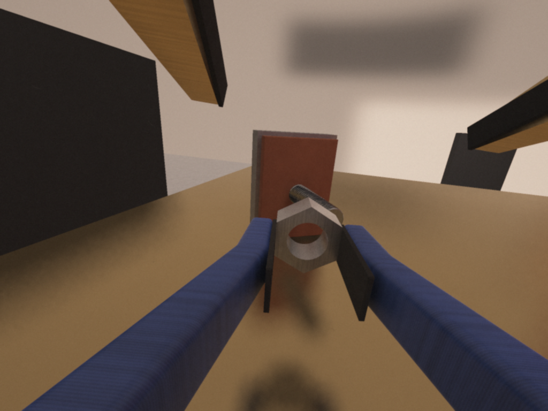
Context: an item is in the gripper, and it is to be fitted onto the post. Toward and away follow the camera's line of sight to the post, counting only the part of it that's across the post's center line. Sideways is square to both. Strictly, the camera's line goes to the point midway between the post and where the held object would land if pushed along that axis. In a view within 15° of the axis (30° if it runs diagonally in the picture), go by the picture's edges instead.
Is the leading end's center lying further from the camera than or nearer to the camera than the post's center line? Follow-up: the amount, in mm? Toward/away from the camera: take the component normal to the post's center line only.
Nearer, 26.9 mm
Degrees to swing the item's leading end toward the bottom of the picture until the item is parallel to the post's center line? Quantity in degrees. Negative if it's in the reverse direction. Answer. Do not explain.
+12
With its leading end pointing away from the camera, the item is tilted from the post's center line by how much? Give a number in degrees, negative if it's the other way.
+16
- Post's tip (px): (332, 220)
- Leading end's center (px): (304, 227)
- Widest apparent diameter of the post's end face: 25 px
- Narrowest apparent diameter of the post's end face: 20 px
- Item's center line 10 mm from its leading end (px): (306, 237)
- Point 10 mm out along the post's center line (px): (341, 227)
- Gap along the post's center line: 22.6 mm
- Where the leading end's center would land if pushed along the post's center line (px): (288, 210)
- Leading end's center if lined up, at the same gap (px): (355, 238)
